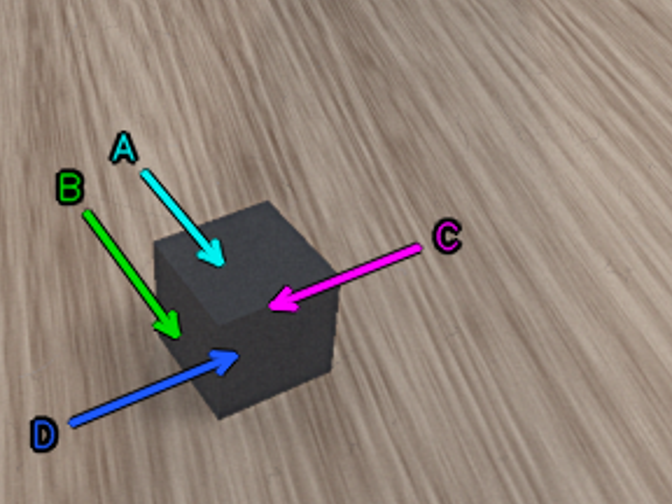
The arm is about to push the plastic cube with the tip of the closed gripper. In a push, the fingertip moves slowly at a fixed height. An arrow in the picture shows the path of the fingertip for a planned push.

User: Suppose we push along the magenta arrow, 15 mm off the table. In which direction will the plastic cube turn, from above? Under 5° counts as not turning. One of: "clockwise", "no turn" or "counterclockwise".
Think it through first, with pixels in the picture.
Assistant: The push goes from (417, 247) to (274, 305).
In the picture, it goes mostly left.
The center of mass is at (244, 307). Projected to the push's height, it's at (244, 290).
The push's line passes below the center of mass.
Pushing left, below the center of mass, turns it clockwise.
Answer: clockwise
